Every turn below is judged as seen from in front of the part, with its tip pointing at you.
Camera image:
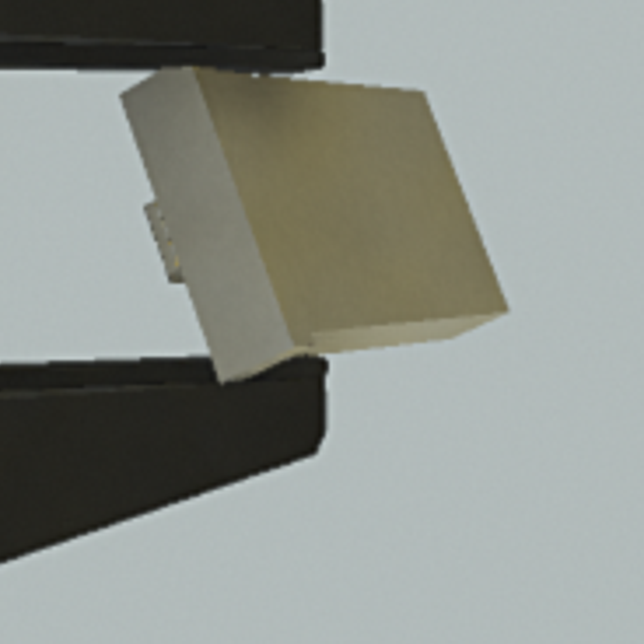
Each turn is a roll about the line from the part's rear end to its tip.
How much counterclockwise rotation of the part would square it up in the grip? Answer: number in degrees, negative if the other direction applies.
23
